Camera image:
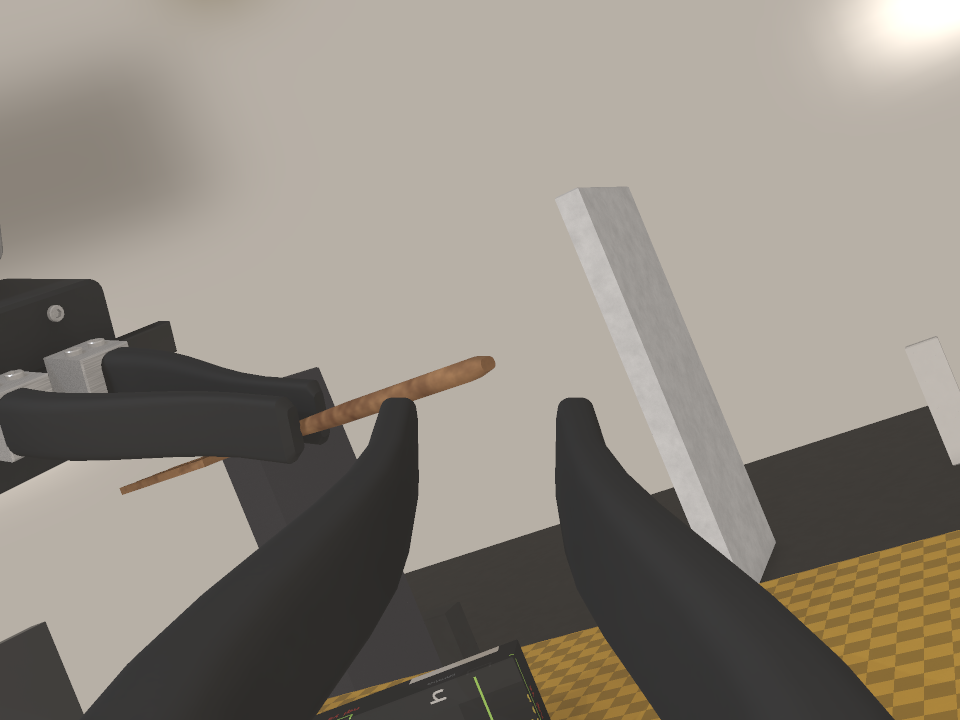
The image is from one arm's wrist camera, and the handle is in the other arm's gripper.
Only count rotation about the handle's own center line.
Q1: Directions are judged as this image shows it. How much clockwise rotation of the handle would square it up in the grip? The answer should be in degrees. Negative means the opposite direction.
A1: -7
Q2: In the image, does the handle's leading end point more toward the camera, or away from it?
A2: Toward
